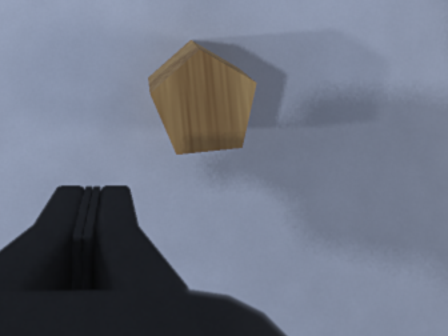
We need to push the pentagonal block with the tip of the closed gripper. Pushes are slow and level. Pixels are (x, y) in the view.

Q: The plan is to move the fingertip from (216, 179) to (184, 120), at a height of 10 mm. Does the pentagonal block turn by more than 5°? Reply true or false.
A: true
